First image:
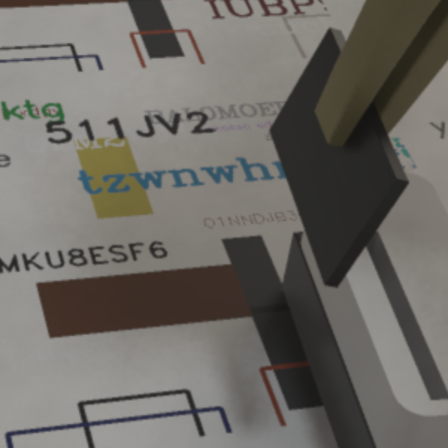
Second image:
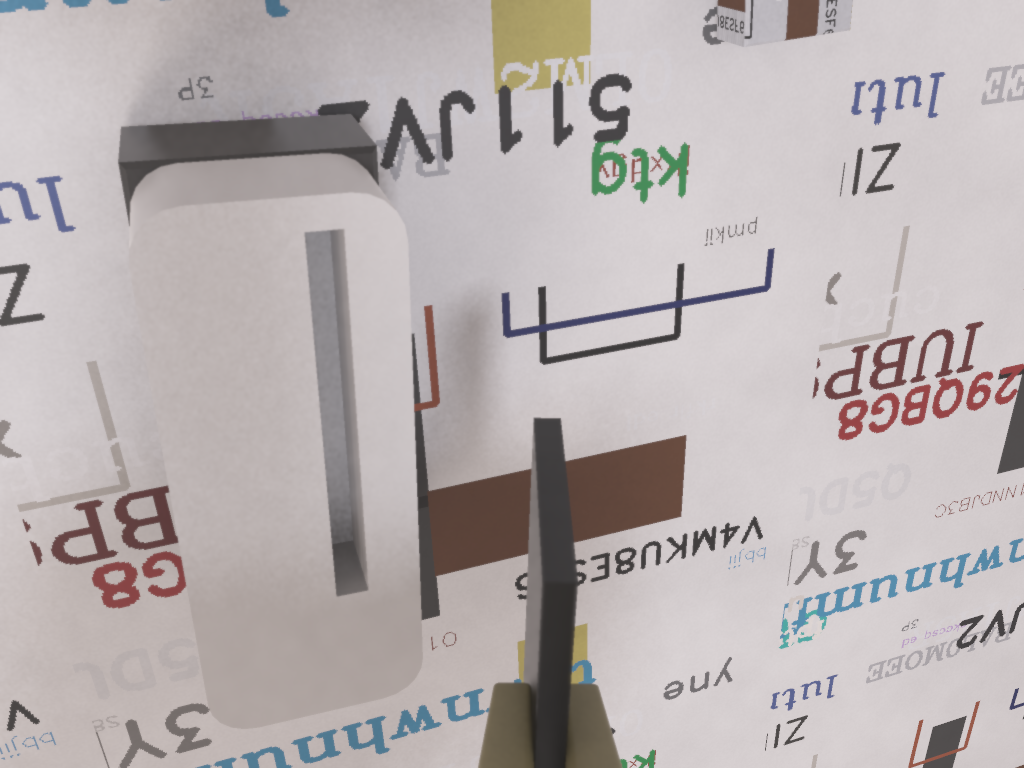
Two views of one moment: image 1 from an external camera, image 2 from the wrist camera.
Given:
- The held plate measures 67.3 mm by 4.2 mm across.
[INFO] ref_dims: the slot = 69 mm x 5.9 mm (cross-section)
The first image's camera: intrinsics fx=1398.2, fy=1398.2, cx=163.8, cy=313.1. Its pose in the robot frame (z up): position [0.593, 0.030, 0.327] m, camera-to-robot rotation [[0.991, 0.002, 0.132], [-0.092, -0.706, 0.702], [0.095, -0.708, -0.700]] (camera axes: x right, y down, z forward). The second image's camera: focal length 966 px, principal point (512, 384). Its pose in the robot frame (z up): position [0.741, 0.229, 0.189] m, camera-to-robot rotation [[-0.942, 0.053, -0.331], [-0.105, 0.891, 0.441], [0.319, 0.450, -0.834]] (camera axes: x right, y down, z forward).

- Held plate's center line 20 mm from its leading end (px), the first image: (333, 153)
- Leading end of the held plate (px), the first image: (300, 205)
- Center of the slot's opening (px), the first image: (403, 311)
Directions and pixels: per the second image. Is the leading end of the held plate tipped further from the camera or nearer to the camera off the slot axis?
Further
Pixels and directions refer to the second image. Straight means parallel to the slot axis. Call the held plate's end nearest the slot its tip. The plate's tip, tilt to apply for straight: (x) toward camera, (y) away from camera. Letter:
x
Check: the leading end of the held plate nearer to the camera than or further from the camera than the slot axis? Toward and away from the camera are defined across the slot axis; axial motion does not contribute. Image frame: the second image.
Further
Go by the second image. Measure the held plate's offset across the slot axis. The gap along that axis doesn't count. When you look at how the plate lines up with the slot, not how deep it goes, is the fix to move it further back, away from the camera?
No
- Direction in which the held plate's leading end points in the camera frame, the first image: [-0.40, 0.68, 0.61]
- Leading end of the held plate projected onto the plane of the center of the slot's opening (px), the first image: (289, 259)
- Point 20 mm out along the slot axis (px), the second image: (362, 496)
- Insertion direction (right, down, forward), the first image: [-0.09, 0.71, 0.70]
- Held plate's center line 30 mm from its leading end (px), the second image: (545, 732)
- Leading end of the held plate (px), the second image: (539, 593)
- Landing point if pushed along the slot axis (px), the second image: (500, 521)
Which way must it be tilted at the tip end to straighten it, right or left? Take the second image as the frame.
left
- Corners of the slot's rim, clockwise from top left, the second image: (304, 232), (344, 228), (368, 590), (336, 596)
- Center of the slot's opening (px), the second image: (339, 430)
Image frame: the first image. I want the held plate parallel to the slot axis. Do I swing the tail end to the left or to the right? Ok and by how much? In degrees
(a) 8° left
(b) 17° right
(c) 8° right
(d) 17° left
d
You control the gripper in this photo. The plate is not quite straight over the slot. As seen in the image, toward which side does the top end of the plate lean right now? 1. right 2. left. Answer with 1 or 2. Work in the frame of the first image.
1
